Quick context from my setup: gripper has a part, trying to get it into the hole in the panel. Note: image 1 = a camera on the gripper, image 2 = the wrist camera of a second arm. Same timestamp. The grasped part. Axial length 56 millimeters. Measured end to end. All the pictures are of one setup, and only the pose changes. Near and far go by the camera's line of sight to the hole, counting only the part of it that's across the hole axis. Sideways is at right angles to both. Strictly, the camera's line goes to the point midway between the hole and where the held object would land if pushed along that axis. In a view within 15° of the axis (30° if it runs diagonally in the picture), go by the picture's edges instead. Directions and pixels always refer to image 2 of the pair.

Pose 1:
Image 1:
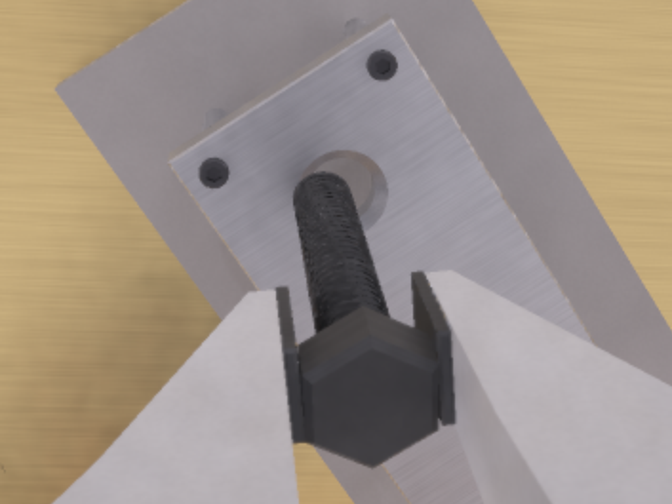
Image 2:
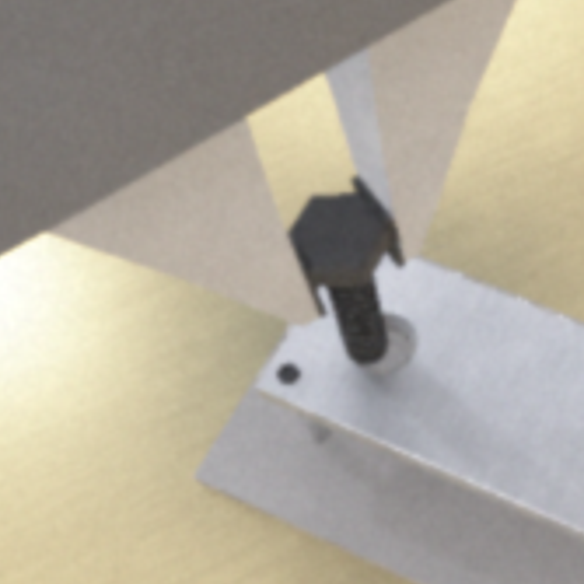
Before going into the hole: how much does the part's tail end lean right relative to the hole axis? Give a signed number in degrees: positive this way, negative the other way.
+2.1
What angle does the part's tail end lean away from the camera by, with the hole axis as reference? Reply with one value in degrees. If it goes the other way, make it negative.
-6.1
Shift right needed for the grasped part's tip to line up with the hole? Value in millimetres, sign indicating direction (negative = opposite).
+3.6
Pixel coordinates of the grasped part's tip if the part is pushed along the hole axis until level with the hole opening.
(368, 350)

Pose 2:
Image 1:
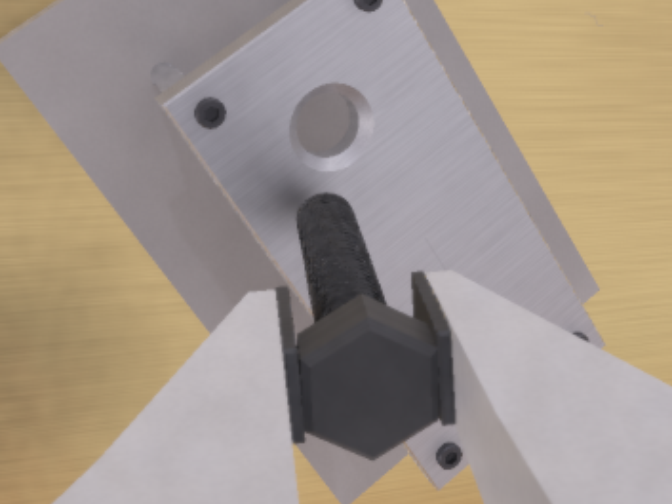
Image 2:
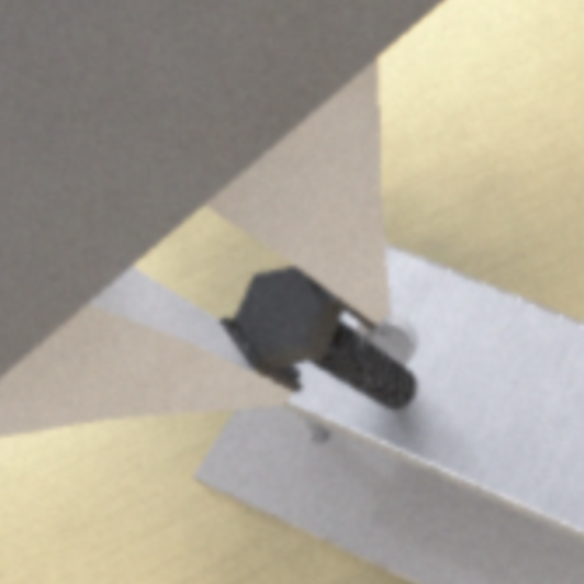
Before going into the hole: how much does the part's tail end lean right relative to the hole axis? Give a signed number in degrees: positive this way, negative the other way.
-15.1
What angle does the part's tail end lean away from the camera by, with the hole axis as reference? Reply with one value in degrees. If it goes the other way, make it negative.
-5.0
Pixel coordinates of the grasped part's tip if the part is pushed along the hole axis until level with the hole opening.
(400, 399)

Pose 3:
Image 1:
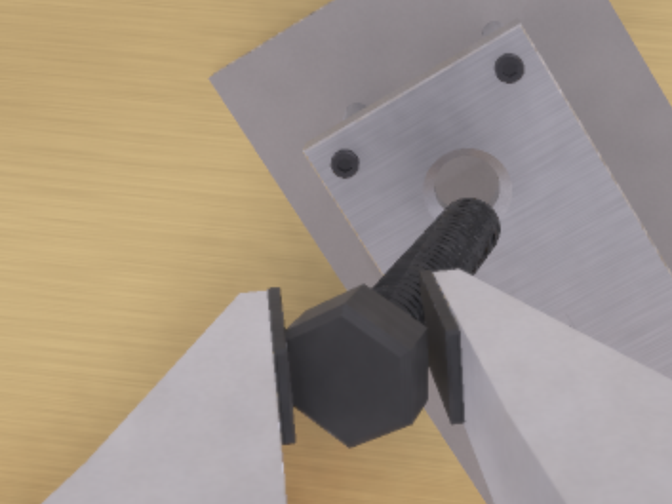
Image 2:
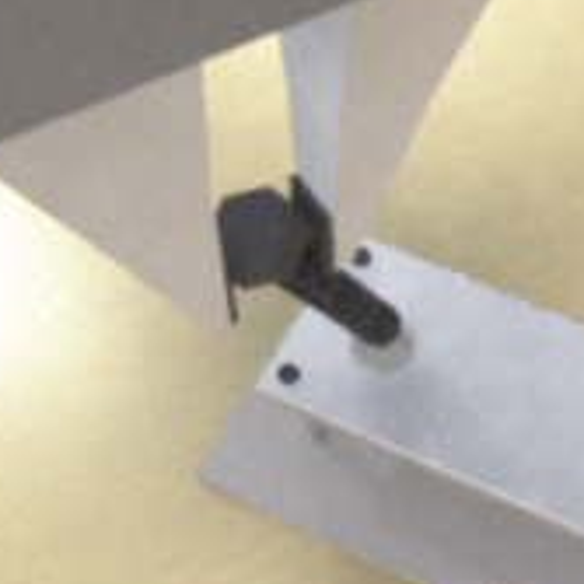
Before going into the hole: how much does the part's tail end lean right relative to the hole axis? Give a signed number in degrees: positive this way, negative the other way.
-17.4
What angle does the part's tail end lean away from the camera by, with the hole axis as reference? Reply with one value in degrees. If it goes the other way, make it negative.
-3.5
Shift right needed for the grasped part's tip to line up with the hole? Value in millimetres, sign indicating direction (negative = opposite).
-0.8
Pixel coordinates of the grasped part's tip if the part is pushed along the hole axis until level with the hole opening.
(389, 349)

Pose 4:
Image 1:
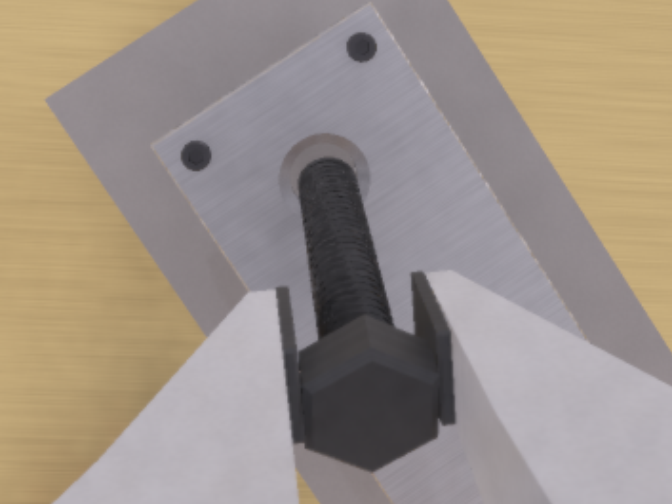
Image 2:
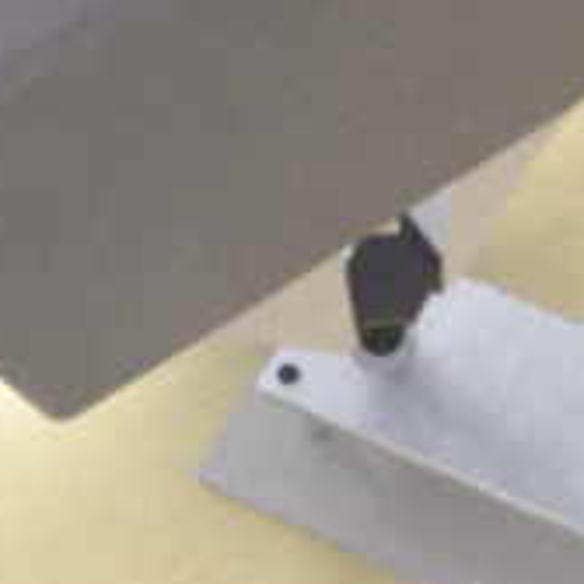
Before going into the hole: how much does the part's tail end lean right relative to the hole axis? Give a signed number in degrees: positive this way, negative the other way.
+4.6
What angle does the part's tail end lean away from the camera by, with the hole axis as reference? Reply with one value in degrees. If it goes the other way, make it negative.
-18.3
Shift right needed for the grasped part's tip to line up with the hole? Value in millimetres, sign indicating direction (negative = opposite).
-0.1
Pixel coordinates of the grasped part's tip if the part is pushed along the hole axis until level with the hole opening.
(383, 342)
